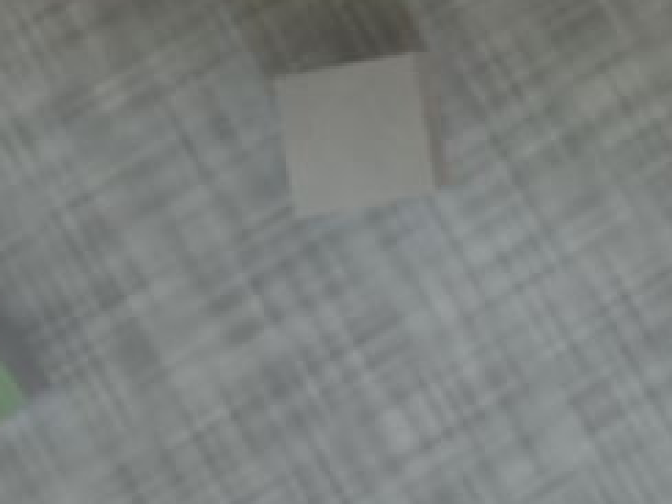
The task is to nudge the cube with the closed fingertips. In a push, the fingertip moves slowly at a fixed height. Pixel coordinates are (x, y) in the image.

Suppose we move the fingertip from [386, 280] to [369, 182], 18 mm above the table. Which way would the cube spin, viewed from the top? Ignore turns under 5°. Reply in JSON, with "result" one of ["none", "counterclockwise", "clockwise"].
{"result": "none"}
